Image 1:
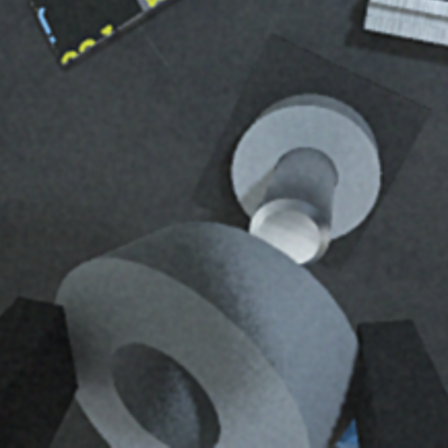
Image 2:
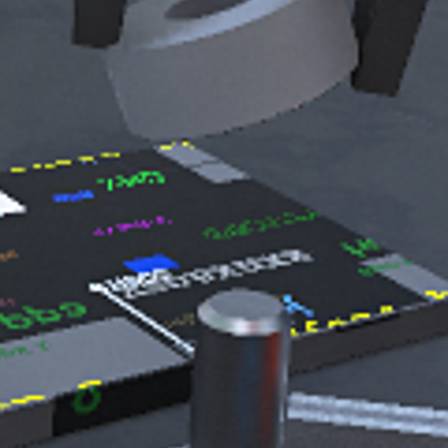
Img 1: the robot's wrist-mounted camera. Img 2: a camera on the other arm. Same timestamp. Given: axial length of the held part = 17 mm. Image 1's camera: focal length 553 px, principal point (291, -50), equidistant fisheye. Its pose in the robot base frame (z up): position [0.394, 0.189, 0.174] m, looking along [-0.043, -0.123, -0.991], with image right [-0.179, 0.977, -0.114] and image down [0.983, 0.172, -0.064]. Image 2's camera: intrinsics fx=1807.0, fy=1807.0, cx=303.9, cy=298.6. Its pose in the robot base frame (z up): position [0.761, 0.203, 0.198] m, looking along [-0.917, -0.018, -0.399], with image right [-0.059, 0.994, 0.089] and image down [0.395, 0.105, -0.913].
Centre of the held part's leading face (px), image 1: (232, 346)
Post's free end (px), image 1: (288, 238)
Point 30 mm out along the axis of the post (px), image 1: (267, 309)
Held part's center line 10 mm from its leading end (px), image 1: (193, 377)
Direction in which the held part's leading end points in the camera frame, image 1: [0.47, 0.09, 0.88]
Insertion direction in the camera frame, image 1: [0.11, 0.06, 0.99]
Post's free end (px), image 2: (245, 304)
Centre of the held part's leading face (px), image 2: (243, 88)
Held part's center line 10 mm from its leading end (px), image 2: (226, 36)
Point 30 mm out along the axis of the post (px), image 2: (258, 153)
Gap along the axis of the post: 42 mm
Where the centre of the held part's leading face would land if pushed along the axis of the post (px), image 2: (226, 303)
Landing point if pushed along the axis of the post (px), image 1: (272, 236)
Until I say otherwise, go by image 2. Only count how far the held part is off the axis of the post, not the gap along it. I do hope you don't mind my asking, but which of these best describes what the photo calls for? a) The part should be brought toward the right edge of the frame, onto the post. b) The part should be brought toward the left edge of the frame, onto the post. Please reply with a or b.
a
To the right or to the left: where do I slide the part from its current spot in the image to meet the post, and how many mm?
To the right, 4 mm
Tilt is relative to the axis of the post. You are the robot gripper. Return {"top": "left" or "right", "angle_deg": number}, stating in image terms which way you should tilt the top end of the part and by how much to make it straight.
{"top": "right", "angle_deg": 22}
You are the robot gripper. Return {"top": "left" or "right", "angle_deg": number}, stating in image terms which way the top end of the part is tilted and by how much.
{"top": "left", "angle_deg": 22}
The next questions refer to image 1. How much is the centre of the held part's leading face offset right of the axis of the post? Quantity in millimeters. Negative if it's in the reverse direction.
-4
